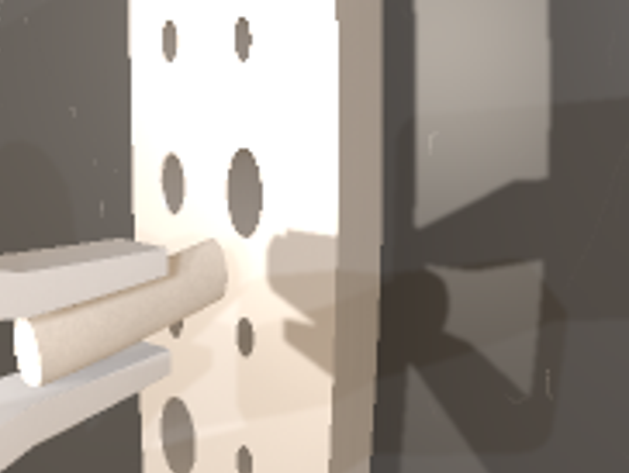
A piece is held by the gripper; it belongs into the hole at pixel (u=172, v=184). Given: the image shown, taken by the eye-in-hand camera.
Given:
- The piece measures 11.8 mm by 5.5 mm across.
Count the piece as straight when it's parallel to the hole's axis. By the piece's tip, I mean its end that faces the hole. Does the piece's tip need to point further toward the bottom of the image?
Yes
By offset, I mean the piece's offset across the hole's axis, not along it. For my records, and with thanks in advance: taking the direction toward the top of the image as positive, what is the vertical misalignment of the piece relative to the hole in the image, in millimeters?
-18 mm
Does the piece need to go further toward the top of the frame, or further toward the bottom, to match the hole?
Further toward the top
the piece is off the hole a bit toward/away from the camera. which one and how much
toward, 16 mm
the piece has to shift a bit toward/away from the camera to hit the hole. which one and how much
away, 16 mm
